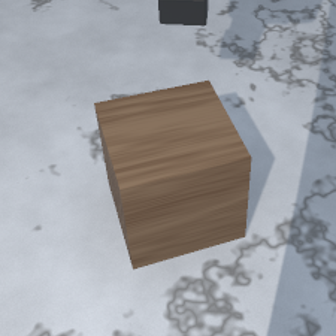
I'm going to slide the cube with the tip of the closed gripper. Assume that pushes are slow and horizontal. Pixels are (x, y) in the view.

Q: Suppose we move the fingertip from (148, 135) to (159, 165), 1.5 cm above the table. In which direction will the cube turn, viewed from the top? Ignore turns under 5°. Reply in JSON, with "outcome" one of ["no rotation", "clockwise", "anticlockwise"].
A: {"outcome": "no rotation"}
